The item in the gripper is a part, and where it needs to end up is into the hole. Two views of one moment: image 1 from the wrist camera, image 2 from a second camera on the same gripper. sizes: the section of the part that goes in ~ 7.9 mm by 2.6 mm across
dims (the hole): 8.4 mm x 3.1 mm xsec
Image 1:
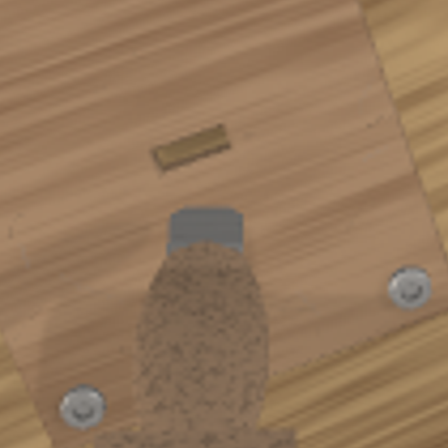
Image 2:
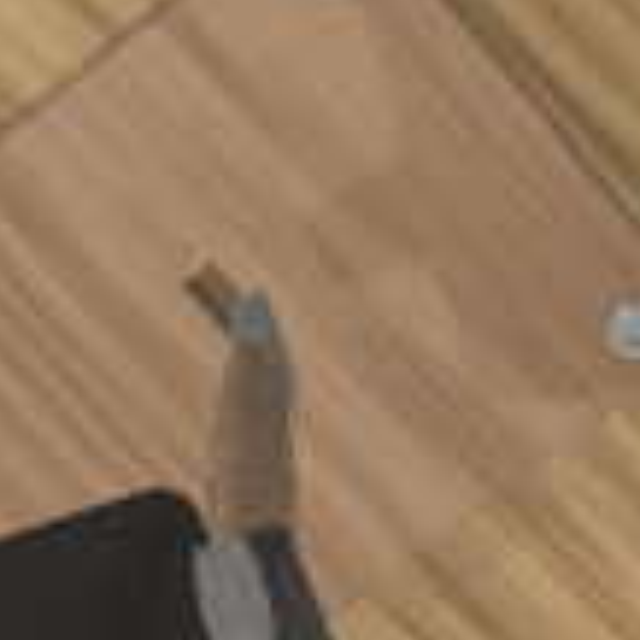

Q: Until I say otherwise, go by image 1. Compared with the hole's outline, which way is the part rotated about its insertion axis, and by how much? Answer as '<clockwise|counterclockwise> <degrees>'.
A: clockwise 20
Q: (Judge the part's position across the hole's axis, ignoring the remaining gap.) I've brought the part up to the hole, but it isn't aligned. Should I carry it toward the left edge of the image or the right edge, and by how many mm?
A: The left edge, 1.3 mm
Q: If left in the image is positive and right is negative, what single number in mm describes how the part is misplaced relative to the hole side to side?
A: -1.3 mm
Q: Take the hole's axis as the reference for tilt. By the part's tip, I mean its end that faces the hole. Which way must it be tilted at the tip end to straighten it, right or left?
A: left
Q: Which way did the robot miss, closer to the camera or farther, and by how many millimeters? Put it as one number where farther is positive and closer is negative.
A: +4.2 mm
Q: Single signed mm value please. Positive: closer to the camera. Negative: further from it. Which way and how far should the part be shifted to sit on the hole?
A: 4.2
